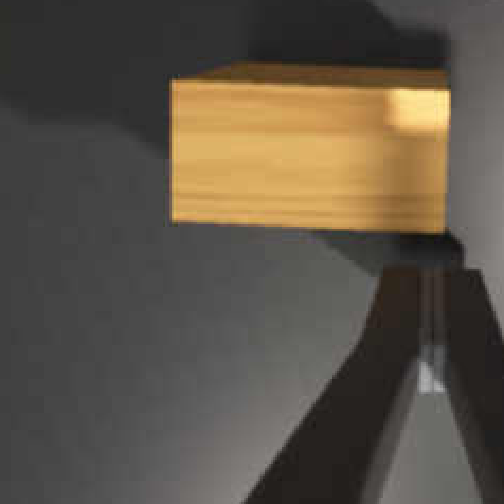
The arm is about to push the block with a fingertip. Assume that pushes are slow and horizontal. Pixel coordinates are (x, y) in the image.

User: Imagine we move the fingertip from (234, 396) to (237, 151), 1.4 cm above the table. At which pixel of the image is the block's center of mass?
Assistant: (327, 134)

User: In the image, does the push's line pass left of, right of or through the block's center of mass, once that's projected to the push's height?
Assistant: Left of it

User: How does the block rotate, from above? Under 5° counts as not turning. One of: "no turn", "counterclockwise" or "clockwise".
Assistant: clockwise
